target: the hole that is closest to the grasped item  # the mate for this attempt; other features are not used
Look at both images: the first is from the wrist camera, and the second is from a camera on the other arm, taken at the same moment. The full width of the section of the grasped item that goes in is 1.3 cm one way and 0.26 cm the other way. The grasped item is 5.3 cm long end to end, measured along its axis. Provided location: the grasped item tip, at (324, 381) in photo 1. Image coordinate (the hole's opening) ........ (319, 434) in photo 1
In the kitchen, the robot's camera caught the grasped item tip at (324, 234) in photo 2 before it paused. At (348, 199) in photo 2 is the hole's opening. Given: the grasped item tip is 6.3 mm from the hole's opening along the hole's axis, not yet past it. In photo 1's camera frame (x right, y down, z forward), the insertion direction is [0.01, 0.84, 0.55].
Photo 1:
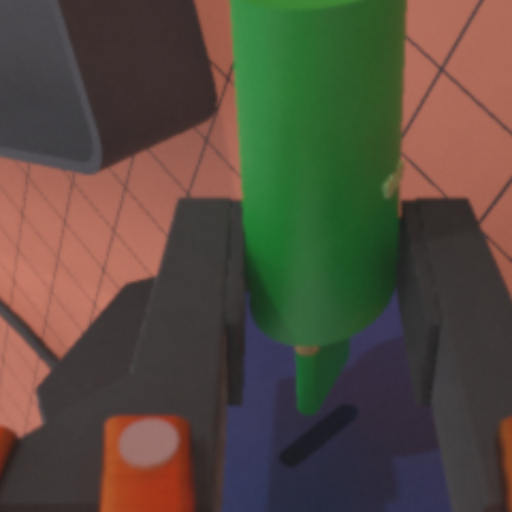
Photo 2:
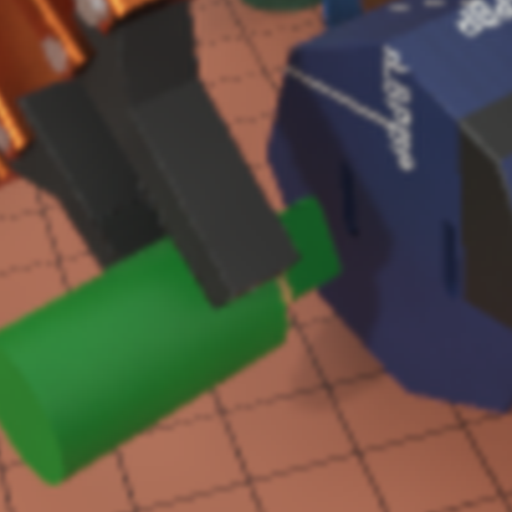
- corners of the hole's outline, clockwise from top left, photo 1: (274, 456), (345, 400), (362, 412), (291, 470)
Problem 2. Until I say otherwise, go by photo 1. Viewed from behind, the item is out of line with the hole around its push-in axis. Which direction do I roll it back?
Clockwise
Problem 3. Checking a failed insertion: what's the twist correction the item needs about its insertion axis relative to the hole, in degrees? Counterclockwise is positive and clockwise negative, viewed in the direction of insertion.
-20°
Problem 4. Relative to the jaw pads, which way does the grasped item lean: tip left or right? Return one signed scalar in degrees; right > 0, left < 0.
2
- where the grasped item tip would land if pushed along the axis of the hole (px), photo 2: (357, 217)
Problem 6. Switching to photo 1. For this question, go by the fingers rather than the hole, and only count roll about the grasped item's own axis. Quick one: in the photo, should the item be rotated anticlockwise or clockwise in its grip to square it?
It should be rotated anticlockwise in its grip.
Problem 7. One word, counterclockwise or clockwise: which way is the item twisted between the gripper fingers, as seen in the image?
clockwise
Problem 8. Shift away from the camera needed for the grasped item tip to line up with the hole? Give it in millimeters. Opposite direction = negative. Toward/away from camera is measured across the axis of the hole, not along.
-3.0
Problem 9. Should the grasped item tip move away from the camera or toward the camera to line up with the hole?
toward
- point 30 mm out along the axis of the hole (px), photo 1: (325, 244)
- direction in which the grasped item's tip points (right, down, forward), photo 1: [0.04, 0.86, 0.51]
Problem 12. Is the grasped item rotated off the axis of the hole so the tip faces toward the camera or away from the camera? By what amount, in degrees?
toward, 2°
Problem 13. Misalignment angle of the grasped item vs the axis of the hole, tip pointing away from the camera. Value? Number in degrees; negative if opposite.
-2
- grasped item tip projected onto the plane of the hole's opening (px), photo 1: (323, 416)
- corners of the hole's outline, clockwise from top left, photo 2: (339, 158), (352, 165), (357, 239), (345, 231)
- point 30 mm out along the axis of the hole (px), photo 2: (183, 285)
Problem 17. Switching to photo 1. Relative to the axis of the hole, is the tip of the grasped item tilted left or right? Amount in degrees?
right, 2°
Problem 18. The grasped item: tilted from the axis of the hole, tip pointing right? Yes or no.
yes
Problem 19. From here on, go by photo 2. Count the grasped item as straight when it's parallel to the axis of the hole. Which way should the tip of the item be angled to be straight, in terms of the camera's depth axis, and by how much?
Toward the camera, 2°
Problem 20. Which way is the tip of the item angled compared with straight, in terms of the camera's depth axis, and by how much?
Away from the camera, 2°
